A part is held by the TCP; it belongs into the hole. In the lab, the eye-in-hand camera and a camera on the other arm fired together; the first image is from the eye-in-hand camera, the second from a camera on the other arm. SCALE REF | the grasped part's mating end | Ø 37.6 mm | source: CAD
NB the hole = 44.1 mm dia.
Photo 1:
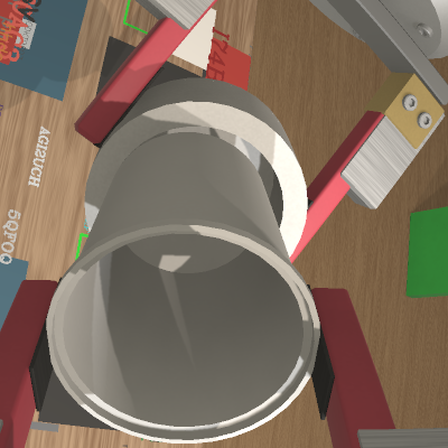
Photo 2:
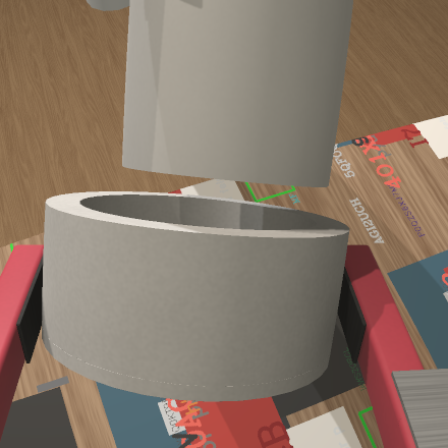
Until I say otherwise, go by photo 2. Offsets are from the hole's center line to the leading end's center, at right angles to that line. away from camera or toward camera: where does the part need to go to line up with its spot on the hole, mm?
away from camera, 1.4 mm
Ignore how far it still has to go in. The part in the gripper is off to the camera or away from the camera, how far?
To the camera, 1.4 mm.
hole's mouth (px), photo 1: [195, 210]
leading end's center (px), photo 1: [187, 207]
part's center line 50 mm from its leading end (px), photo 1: [183, 333]
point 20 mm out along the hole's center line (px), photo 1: [195, 248]
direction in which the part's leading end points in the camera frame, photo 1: [0.01, -0.56, 0.83]
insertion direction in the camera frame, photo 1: [0.01, -0.56, 0.83]
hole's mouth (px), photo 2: [198, 209]
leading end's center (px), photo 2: [225, 174]
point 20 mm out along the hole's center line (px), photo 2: [208, 102]
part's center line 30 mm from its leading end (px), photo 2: [240, 13]
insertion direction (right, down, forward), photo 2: [-0.09, 0.97, 0.23]
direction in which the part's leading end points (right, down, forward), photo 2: [-0.09, 0.97, 0.23]
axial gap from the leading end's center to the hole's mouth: 7.1 mm
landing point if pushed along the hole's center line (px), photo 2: [221, 212]
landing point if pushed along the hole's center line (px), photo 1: [187, 195]
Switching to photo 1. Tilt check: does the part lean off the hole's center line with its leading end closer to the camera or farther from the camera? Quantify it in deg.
0.0°
